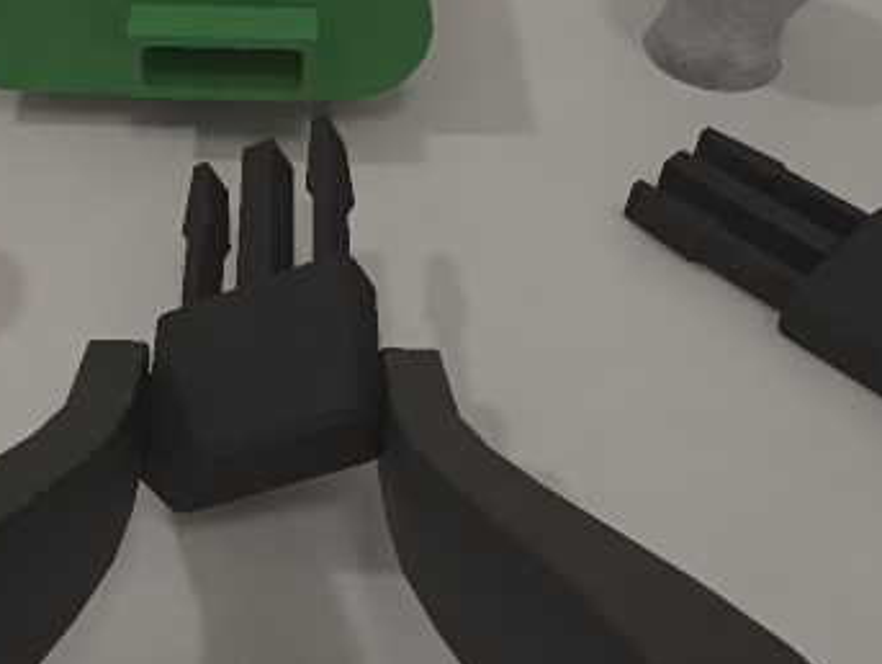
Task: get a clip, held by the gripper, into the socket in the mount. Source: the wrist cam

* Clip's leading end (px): [268, 156]
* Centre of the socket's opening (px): [222, 69]
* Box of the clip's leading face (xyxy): [192, 113, 346, 197]
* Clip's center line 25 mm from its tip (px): [265, 294]
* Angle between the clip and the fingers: 26.8 deg
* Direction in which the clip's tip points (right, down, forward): [0.03, -0.71, 0.71]
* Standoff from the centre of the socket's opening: 19 mm
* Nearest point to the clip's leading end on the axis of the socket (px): [216, 155]
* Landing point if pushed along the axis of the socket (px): [271, 70]
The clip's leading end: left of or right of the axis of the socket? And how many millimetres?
7 mm right
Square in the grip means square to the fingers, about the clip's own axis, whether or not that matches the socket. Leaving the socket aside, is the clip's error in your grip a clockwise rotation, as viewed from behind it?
No
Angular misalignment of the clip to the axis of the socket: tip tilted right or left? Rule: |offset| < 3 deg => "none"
none
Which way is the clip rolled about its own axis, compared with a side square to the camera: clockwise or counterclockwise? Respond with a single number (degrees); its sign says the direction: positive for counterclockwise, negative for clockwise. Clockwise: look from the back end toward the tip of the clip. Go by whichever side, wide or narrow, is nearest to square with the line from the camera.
29.1
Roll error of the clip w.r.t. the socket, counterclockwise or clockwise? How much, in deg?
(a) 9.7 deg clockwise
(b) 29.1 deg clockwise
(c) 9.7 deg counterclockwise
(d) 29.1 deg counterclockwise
d
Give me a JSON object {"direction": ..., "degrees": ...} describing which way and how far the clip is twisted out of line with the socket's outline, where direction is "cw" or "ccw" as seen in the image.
{"direction": "ccw", "degrees": 29.1}
